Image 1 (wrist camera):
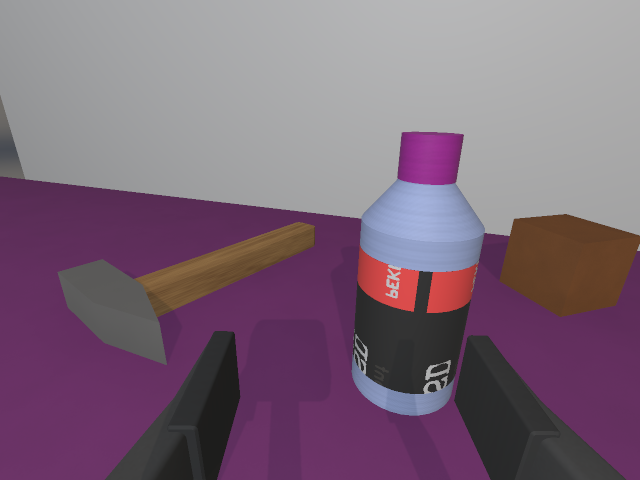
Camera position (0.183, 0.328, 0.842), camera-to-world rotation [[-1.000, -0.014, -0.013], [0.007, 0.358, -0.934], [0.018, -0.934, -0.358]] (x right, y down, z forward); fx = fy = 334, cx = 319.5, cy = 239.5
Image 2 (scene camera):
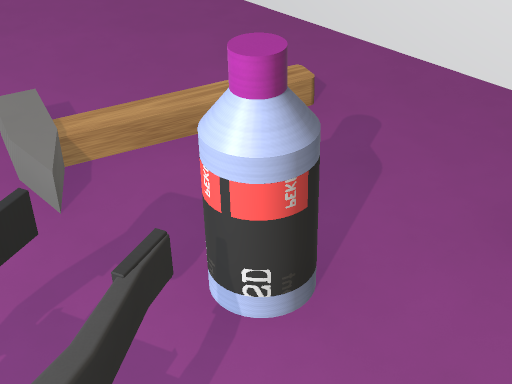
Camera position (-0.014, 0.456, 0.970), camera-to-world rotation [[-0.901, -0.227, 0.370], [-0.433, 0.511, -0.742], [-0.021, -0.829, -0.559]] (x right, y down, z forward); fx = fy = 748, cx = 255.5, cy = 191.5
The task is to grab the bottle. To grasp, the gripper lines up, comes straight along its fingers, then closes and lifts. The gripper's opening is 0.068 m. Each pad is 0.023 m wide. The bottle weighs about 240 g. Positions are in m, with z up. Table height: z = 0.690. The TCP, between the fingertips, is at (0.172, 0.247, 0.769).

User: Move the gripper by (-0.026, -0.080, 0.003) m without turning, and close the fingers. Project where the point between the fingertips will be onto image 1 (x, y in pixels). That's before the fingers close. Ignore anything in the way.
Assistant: (385, 254)

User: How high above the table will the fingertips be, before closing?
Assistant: 0.082 m

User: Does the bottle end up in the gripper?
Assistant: No.
